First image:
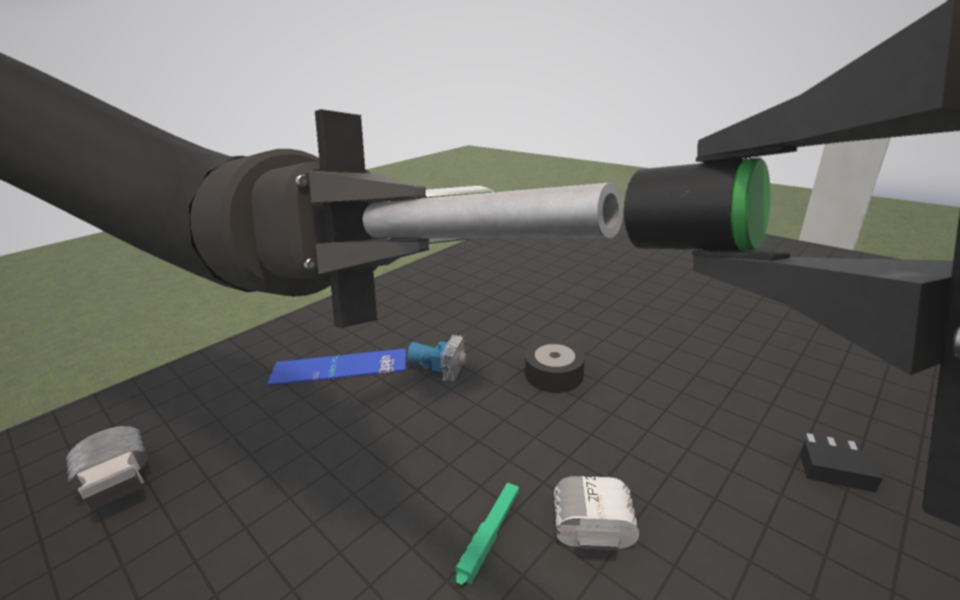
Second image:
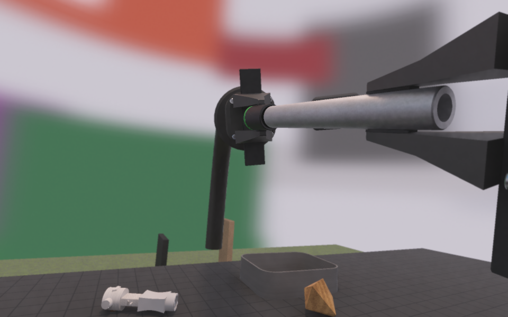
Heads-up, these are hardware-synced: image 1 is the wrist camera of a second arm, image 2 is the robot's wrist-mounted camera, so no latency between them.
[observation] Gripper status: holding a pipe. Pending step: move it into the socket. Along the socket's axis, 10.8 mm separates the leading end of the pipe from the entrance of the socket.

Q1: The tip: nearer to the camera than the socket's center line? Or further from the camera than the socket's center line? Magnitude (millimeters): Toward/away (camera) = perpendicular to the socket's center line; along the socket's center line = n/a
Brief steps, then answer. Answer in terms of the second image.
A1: The second image: tip at (273, 116), socket at (271, 117)
The first image: tip at (610, 210), socket at (640, 209)
Let g be the gap along the axis, d the offset away from the second image's camera, and s the offset downward in the second image
s ≈ 0.0 mm
In the second image it looks 1.3 mm out along the axis: 0.53 g + 0.85 d = 1.3
In the first image it looks 7.7 mm out along the axis: 0.91 g + 0.41 d = 7.7
Solving: g = 10.8 mm, d = -5.2 mm
Answer: nearer, 5.2 mm

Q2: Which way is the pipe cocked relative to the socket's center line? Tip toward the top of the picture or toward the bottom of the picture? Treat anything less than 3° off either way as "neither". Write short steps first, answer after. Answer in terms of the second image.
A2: Tip at (273, 116)
50 mm back along its center line: (326, 114)
If it were straight, that would be at (326, 113)
The difference has a component of 0.4 px toward the bottom of the picture
At about 1.99 px/mm, that's 0.4 / 1.99 = 0.2 mm
Its back end leans asin(0.2 / 50) = 0° that way
Answer: neither
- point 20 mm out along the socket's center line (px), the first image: (570, 211)
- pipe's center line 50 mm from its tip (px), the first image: (474, 216)
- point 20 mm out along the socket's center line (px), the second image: (287, 116)
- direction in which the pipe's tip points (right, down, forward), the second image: [-0.48, -0.11, 0.87]
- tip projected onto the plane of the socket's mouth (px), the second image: (264, 117)
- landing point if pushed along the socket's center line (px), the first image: (650, 208)
